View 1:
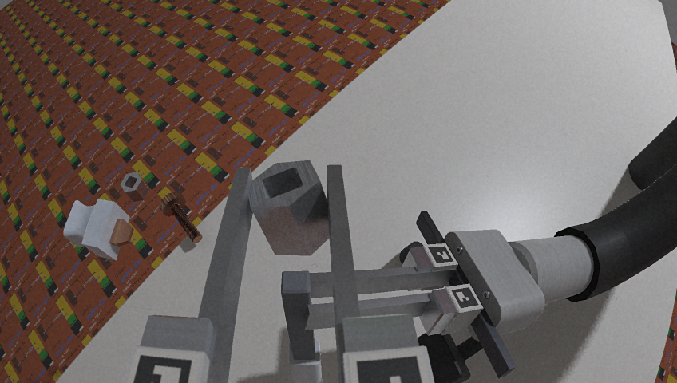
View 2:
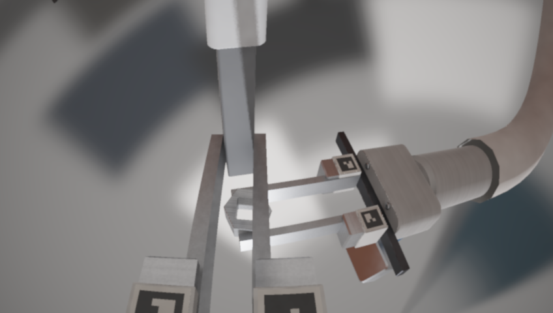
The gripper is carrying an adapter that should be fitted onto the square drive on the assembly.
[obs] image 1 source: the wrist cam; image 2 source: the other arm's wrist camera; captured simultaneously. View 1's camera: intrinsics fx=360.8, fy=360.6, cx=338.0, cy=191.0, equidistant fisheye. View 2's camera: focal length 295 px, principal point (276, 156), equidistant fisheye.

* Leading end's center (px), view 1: (302, 231)
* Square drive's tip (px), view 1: (295, 280)
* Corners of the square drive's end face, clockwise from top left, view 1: (283, 271), (307, 271), (307, 289), (282, 290)
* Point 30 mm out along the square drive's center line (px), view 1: (289, 232)
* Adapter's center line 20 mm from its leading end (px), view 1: (285, 191)
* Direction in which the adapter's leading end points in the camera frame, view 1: [0.23, 0.76, 0.60]
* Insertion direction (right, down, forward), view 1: [-0.01, 0.80, 0.61]
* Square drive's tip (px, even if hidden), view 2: (239, 166)
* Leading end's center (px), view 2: (247, 208)
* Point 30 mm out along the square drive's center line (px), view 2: (241, 199)
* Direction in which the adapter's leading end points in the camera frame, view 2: [0.11, -0.46, -0.88]
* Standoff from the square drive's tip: 33.0 mm
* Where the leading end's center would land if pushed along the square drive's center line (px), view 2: (246, 173)
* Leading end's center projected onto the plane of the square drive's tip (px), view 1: (306, 285)
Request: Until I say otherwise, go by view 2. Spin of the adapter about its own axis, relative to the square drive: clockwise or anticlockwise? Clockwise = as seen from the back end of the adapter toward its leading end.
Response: Anticlockwise
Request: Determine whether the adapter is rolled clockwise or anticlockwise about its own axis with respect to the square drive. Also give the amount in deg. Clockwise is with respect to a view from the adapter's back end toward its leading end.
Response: Anticlockwise, 14 degrees
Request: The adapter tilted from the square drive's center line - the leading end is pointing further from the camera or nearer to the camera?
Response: Nearer
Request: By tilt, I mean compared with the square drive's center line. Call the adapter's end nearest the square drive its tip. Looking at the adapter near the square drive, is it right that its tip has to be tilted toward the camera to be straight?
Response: No
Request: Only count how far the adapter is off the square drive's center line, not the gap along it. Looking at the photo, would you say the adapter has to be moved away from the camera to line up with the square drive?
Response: Yes
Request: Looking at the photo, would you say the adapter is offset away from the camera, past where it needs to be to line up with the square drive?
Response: No
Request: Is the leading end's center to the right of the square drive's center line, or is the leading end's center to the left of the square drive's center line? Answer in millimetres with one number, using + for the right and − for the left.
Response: +3.2
